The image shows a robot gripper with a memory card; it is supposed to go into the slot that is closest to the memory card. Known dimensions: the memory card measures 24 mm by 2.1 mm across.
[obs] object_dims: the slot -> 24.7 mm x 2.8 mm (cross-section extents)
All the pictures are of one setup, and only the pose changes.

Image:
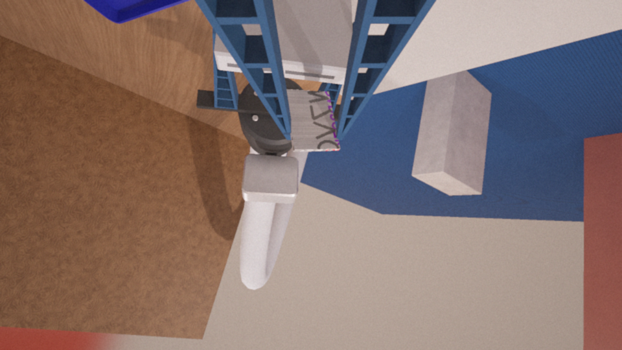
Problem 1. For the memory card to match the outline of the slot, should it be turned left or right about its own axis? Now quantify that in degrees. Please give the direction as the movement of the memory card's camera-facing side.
10° left
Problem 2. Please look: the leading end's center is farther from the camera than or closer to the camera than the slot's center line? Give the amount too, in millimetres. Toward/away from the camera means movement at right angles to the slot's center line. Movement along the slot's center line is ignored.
6 mm farther
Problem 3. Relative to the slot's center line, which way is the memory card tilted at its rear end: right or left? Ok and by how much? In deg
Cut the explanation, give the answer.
10° right
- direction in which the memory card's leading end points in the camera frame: [-0.16, -0.96, 0.23]

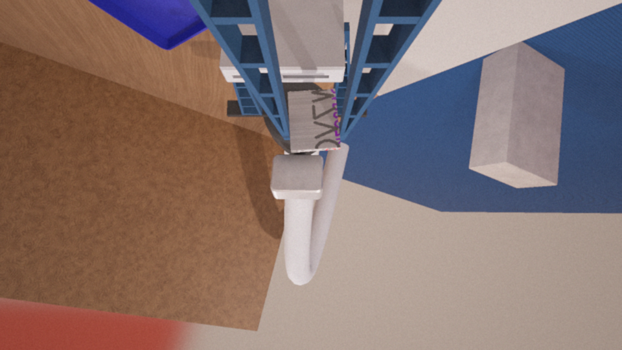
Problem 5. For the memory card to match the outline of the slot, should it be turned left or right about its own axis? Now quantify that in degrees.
0°
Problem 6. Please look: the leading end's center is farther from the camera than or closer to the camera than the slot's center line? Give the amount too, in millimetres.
4 mm closer
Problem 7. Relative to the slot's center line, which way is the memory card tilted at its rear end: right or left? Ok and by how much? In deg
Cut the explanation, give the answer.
4° right
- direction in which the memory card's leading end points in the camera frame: [-0.07, -0.96, 0.26]

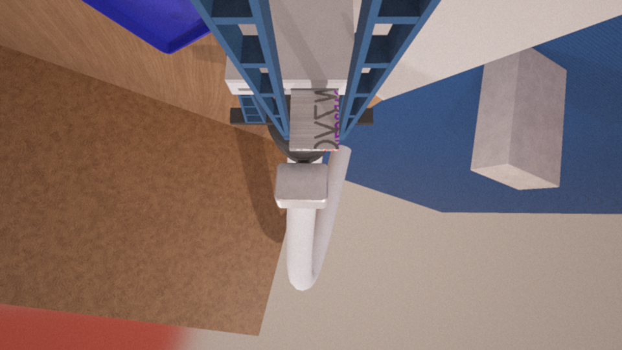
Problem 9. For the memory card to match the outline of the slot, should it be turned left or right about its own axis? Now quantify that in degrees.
0°
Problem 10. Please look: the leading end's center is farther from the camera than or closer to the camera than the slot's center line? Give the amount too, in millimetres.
0 mm
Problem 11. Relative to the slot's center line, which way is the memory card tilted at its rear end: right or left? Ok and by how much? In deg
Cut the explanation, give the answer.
0°
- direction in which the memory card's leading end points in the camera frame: [0.01, -0.97, 0.26]

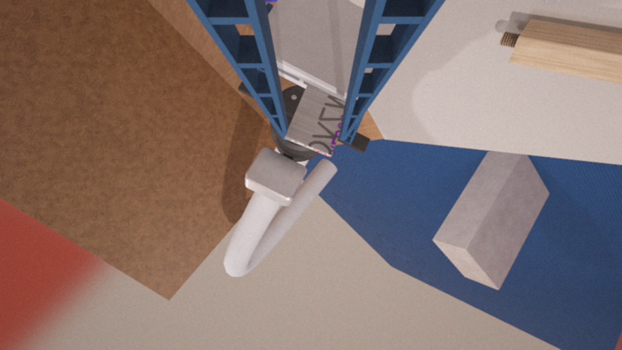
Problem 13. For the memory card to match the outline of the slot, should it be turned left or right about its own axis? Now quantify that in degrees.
1° right
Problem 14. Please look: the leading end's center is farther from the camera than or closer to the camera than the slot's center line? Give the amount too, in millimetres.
3 mm closer
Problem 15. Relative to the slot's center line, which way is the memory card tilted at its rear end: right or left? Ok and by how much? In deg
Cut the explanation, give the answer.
5° right
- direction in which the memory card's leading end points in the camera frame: [0.33, -0.88, 0.35]

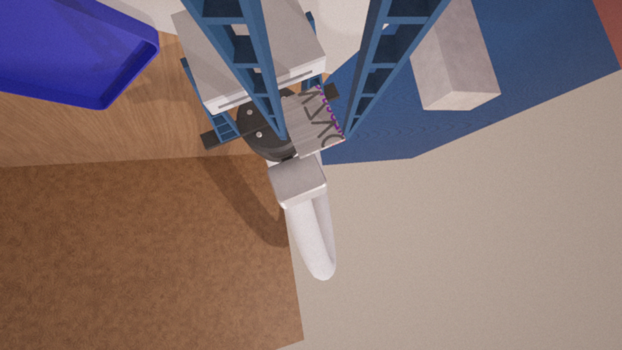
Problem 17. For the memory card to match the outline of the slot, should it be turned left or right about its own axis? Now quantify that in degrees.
0°
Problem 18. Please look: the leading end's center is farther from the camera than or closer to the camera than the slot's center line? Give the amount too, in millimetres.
0 mm
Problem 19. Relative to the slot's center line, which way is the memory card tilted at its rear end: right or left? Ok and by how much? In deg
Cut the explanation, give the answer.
0°
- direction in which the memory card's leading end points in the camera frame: [-0.40, -0.89, 0.22]

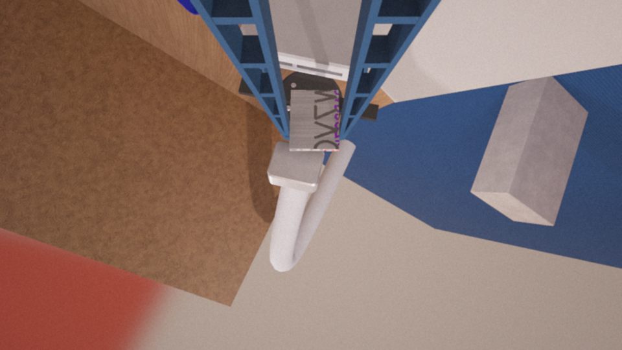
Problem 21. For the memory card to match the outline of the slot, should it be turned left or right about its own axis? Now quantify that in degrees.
2° right
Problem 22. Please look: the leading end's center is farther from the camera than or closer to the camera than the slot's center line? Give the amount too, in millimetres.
2 mm closer
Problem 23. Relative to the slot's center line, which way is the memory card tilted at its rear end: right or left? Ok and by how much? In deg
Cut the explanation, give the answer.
11° right
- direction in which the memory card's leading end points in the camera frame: [0.01, -0.97, 0.26]
